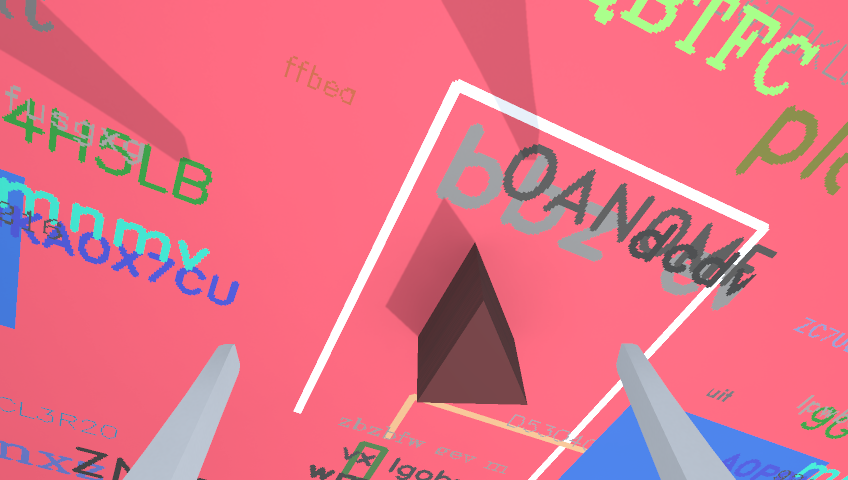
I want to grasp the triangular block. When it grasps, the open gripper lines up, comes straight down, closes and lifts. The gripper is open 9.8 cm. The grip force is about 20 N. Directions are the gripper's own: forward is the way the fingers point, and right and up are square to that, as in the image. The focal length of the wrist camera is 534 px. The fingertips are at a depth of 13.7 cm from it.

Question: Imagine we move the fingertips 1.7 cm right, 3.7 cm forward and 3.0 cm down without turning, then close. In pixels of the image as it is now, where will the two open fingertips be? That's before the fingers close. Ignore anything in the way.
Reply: [335, 342] and [619, 341]

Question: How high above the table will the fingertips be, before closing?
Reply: 2.1 cm

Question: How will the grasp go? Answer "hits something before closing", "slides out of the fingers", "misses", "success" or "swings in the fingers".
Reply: success
